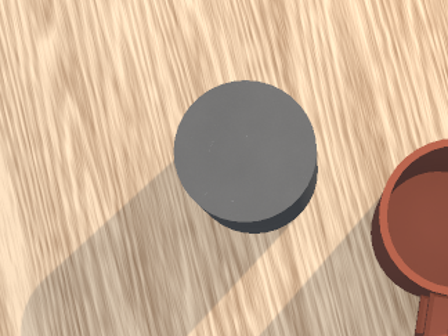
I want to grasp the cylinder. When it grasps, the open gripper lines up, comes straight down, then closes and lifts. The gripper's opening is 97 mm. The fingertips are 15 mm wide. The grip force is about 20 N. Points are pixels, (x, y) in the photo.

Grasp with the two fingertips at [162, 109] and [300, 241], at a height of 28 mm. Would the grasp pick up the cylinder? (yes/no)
yes
